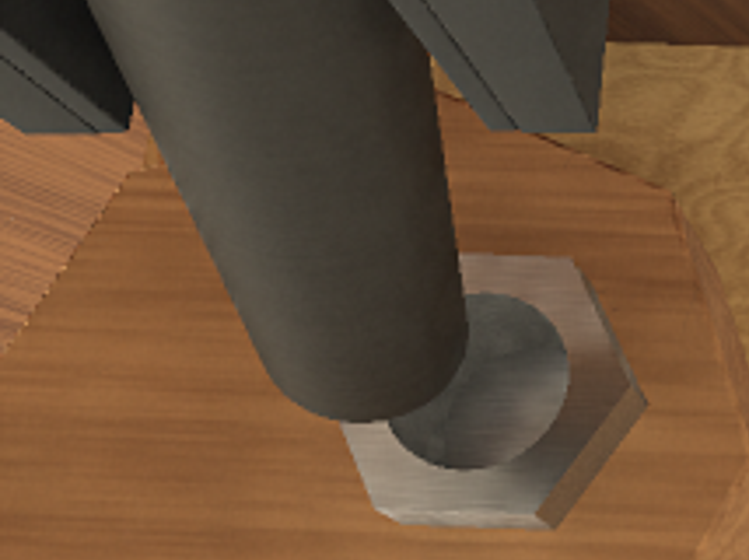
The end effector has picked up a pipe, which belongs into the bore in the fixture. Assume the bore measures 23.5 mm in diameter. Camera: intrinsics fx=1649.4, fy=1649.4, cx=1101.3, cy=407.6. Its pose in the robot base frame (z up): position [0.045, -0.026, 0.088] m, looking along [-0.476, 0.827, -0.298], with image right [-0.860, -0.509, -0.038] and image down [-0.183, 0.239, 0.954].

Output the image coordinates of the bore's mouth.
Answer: [475, 380]

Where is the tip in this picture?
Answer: [364, 331]

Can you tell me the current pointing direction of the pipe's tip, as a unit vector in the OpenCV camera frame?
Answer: [-0.29, 0.32, 0.90]

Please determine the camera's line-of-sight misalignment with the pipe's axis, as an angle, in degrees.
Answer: 22 deg

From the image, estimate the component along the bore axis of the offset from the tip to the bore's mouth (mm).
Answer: 23.2 mm

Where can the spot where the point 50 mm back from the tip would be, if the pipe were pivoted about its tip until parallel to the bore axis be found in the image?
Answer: [107, 124]

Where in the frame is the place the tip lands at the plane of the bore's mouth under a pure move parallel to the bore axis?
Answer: [443, 394]

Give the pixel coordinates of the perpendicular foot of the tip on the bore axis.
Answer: [399, 314]

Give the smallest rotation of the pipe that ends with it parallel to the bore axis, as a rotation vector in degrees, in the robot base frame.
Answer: [-2, -1, 17]

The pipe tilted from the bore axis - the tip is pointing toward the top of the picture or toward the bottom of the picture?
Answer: Down

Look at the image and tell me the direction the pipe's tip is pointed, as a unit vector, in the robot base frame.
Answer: [-0.23, 0.97, 0.04]

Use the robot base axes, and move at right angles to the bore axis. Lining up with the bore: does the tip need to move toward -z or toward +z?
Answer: -z

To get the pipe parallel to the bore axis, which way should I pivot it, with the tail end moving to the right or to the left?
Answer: Left

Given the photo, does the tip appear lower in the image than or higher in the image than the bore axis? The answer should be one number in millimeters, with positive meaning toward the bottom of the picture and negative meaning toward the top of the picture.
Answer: 1.9

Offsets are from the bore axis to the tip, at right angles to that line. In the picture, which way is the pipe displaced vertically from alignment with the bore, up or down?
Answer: Down

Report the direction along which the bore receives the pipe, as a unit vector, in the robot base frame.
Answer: [-0.51, 0.86, 0.00]

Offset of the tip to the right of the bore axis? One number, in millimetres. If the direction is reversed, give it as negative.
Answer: -3.7

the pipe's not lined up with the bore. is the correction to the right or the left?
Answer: to the right
